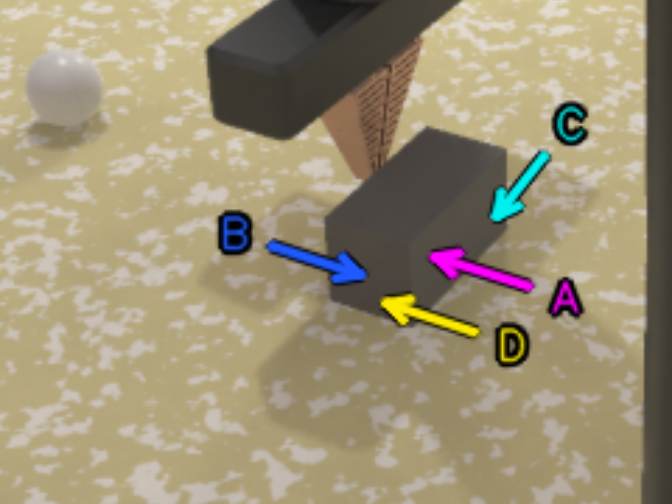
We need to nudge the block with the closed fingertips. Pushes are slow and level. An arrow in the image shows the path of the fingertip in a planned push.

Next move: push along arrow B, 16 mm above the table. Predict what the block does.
It slides, and turns counterclockwise by about 25° (seen from above).
